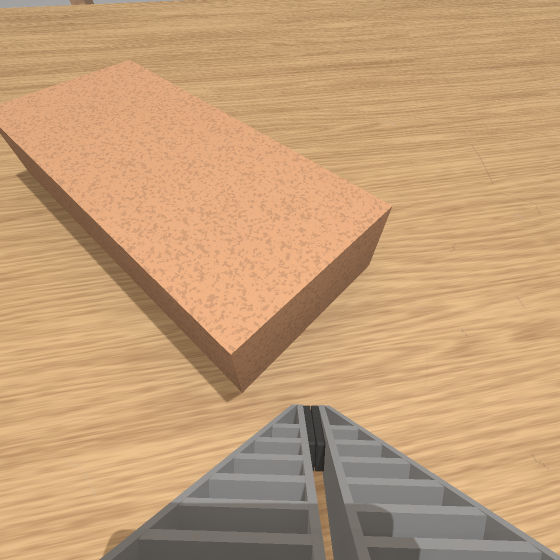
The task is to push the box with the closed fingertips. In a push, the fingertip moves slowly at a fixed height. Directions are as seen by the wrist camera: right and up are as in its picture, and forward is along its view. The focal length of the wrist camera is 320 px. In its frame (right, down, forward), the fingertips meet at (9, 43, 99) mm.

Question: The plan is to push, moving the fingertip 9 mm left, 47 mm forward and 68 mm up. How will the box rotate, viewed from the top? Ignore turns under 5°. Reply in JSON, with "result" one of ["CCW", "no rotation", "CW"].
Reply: {"result": "CCW"}

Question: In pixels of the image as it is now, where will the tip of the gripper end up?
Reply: (280, 223)

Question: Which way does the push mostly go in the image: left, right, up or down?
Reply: up

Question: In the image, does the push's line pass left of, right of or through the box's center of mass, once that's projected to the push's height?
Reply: Right of it
